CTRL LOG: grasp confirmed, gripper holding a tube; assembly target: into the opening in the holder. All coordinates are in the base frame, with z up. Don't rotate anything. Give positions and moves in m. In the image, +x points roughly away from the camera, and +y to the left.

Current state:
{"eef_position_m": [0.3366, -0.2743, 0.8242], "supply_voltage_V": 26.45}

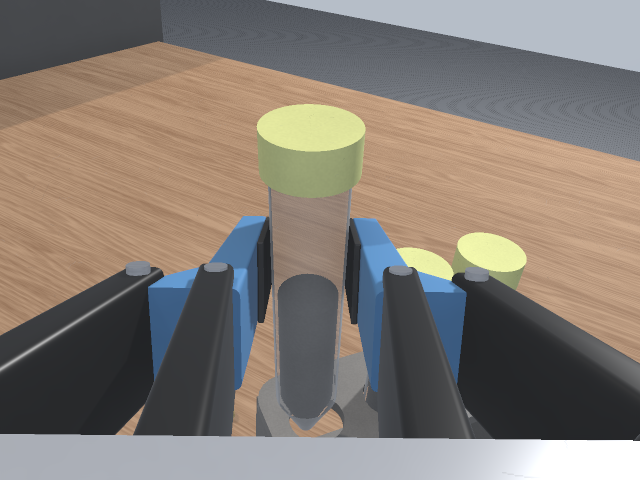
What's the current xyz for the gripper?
[0.3366, -0.2743, 0.8242]

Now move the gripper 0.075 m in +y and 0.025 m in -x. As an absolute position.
[0.3116, -0.1993, 0.8242]

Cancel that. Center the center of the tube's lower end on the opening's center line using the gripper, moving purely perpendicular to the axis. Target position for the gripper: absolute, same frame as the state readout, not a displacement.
[0.3473, -0.2785, 0.8242]
